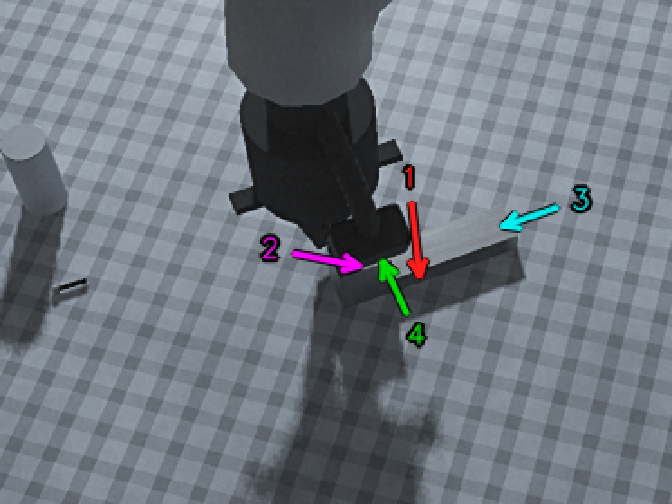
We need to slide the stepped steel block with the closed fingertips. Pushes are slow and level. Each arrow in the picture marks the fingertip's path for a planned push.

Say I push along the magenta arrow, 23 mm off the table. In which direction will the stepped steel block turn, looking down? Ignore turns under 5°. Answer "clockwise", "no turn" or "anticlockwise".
anticlockwise
